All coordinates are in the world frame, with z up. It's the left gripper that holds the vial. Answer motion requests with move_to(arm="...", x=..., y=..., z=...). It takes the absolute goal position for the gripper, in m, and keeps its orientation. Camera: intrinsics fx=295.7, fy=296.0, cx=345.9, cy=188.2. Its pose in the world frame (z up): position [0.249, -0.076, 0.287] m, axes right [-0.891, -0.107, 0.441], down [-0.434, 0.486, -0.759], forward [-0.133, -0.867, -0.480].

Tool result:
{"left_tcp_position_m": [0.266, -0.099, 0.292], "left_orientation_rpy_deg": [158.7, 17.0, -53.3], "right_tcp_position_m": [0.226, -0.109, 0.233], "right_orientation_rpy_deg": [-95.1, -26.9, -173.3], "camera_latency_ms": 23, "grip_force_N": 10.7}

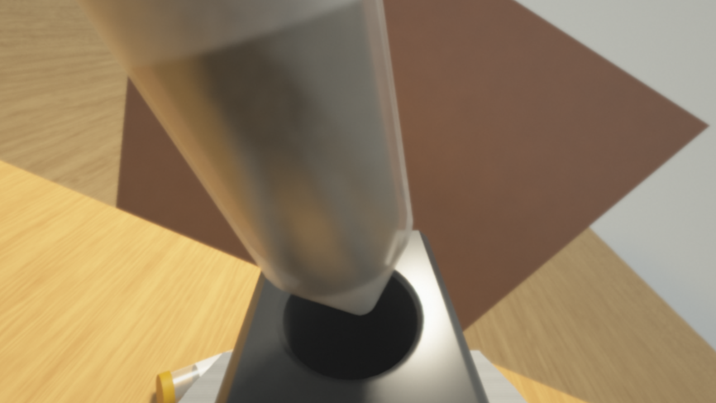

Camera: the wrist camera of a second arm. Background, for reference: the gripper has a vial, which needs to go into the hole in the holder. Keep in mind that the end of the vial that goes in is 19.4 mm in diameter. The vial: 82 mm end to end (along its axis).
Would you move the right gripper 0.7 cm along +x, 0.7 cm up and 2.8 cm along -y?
move_to(arm="right", x=0.233, y=-0.137, z=0.240)
